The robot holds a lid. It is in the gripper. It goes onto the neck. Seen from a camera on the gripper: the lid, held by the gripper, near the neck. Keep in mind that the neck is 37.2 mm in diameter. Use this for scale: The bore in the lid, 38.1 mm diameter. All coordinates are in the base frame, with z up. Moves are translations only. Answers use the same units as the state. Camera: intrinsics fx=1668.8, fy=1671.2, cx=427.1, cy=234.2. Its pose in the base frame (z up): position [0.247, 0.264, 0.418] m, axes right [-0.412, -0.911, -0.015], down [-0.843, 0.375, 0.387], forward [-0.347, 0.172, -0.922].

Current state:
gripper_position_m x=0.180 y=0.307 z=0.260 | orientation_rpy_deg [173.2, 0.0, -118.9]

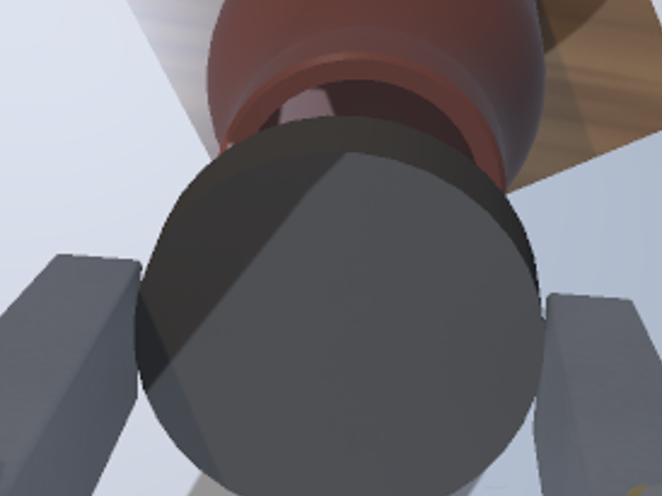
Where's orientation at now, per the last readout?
[173.2, 0.0, -118.9]
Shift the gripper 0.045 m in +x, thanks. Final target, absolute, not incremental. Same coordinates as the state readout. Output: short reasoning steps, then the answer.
Now at x=0.180 y=0.307 z=0.260
Move by x=0.045 y=0.000 z=0.000
x: 0.180 + 0.045 = 0.225
y: 0.307 + 0.000 = 0.307
z: 0.260 + 0.000 = 0.260
So: x=0.225 y=0.307 z=0.260
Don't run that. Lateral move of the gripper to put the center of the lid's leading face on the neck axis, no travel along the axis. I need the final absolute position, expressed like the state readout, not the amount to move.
x=0.180 y=0.307 z=0.260
